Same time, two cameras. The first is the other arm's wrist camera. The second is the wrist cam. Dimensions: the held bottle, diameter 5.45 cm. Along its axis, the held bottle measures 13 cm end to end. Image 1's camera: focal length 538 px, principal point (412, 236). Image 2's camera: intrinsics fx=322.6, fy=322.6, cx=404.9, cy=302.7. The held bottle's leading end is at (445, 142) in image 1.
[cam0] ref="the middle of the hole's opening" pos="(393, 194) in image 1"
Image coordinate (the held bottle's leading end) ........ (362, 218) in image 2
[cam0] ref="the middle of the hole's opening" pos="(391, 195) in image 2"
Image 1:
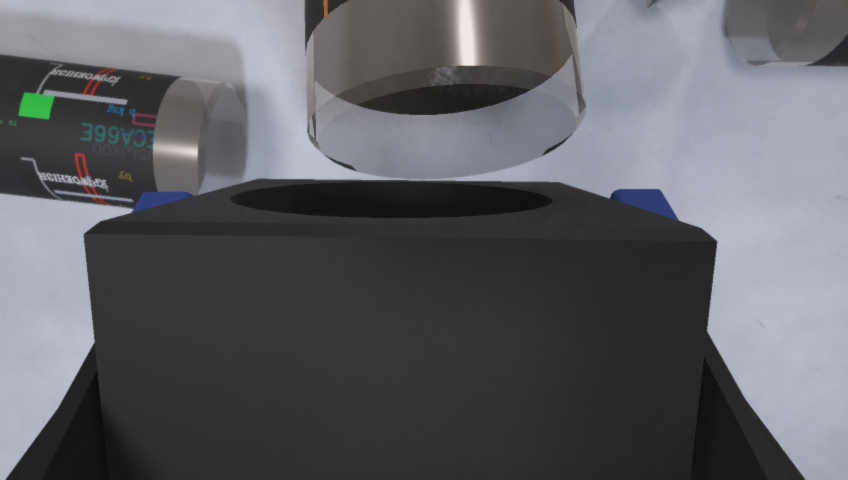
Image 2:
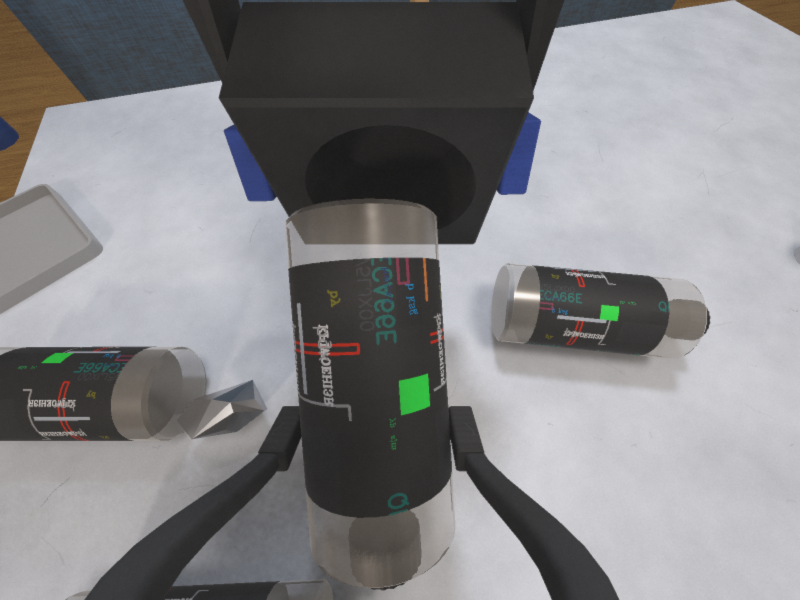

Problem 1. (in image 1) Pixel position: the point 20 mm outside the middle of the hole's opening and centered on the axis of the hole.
(393, 94)
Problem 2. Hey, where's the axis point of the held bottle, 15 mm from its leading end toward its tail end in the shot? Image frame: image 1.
(440, 73)
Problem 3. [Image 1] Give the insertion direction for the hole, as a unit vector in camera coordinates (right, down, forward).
[-0.01, 0.98, 0.18]
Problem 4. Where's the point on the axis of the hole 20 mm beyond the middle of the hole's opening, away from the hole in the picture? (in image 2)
(390, 241)
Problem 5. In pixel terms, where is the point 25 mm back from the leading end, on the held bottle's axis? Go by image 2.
(367, 286)
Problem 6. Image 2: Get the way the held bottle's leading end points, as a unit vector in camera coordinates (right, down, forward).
[-0.07, -1.00, -0.04]
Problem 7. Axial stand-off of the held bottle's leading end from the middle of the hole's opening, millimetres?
10.7 mm
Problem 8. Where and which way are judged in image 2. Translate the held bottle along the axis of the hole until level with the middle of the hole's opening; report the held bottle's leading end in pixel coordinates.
(363, 194)
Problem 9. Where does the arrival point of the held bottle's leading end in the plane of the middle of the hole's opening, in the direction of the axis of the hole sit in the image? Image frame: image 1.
(444, 195)
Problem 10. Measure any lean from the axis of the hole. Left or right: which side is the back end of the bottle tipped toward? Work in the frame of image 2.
Right
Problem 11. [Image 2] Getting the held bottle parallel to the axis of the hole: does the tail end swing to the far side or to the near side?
near side
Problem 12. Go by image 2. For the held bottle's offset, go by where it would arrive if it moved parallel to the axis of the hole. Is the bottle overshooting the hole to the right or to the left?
left
